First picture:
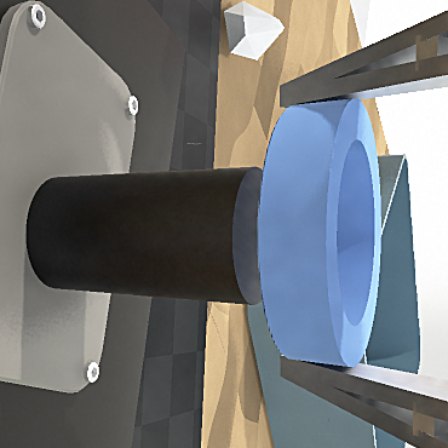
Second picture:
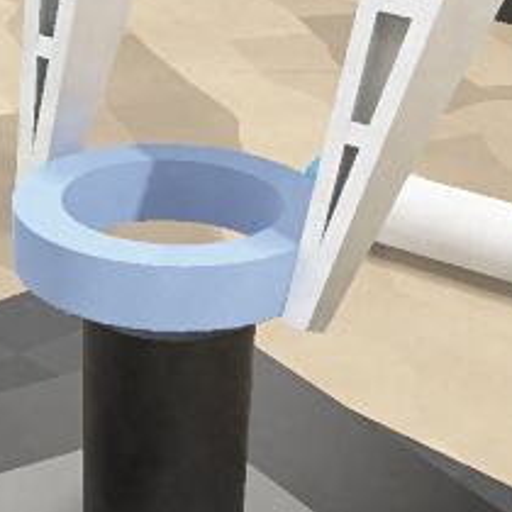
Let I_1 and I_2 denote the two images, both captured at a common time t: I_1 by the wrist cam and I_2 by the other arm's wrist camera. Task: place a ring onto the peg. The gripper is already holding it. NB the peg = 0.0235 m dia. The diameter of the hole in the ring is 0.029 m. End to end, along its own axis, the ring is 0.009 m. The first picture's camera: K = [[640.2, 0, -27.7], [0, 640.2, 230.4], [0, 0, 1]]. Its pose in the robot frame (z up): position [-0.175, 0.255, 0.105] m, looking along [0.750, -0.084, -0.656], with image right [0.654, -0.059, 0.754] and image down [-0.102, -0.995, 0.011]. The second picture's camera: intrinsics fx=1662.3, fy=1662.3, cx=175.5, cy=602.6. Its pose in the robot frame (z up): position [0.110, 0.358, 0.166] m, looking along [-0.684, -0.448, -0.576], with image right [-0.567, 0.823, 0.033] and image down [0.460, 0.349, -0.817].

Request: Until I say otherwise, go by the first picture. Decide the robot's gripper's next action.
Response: It's lined up and straight, so push it straight on.
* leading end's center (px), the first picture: (296, 232)
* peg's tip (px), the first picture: (256, 235)
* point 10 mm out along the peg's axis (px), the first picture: (321, 236)
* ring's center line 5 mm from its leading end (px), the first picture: (330, 232)
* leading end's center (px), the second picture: (170, 263)
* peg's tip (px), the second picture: (170, 301)
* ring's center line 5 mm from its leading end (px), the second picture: (172, 227)
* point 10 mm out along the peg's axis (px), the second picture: (172, 231)
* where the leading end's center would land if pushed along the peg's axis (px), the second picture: (169, 305)
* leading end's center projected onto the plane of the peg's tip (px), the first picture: (258, 231)
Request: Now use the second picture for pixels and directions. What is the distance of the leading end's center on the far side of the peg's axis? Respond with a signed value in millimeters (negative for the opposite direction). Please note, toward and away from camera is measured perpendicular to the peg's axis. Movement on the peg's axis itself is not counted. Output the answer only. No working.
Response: -1.2
